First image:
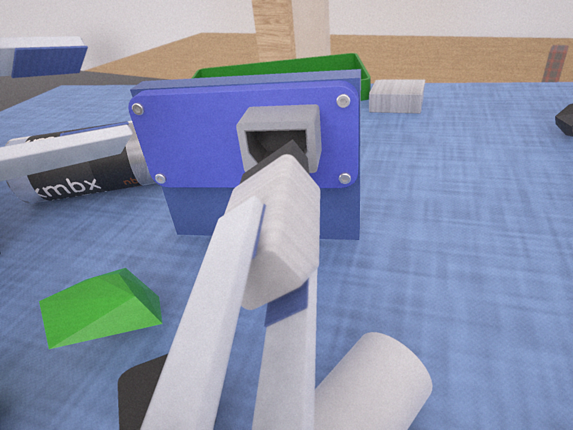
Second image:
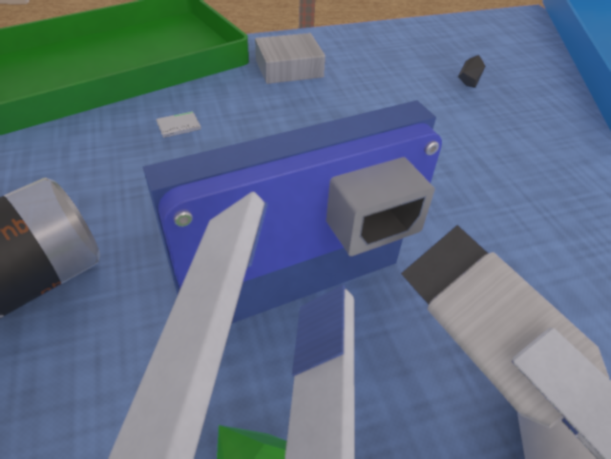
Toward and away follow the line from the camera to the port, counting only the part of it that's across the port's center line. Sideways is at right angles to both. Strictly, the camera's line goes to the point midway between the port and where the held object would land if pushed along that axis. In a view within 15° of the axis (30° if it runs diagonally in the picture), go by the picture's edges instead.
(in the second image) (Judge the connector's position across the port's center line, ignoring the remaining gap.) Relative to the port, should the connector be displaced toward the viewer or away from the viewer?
Toward the viewer
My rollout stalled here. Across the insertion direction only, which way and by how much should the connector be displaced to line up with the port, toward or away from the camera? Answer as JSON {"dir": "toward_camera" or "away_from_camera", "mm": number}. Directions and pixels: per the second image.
{"dir": "toward_camera", "mm": 2.6}
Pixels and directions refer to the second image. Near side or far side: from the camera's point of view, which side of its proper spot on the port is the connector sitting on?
Far side
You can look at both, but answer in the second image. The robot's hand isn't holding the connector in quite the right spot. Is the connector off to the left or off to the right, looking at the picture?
It's off to the right.
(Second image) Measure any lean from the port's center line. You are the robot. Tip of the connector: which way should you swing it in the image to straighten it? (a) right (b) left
a
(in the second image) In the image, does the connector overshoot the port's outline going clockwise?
No.
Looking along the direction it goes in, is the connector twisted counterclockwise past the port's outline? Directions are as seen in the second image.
Yes.
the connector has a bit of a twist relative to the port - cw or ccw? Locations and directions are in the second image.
ccw
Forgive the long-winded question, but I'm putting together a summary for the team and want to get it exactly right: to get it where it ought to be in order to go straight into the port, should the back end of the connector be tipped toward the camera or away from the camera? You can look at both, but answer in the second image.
Toward
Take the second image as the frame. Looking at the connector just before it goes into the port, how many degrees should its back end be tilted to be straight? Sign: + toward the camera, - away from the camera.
+3.3°
